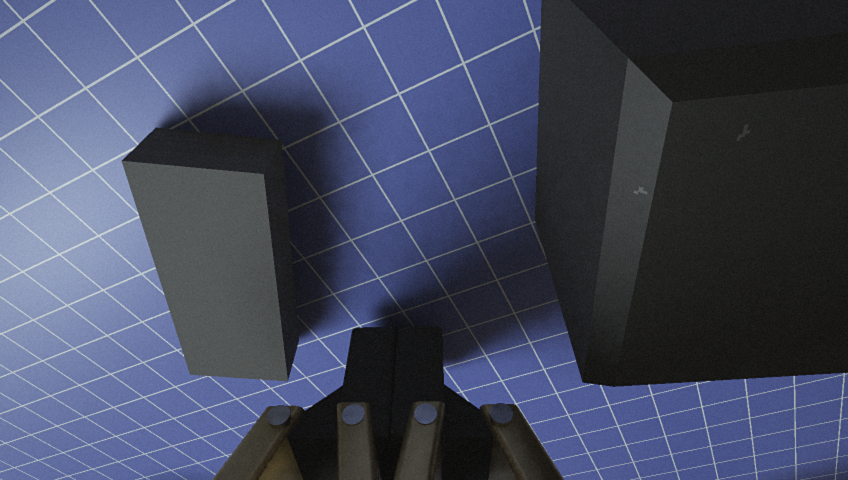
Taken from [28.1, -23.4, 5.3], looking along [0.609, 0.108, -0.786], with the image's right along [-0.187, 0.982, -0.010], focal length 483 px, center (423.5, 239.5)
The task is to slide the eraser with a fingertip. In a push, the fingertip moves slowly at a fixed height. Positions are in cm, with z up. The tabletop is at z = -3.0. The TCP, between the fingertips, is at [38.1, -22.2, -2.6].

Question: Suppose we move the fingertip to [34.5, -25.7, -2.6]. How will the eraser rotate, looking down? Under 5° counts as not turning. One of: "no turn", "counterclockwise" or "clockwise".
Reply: counterclockwise

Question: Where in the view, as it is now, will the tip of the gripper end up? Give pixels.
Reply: [260, 225]

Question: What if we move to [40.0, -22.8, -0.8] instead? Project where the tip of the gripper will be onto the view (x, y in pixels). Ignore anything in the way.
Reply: [363, 458]

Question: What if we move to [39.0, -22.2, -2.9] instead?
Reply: [395, 369]

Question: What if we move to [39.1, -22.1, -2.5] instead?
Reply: [397, 382]

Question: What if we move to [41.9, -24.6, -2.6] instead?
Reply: [302, 426]
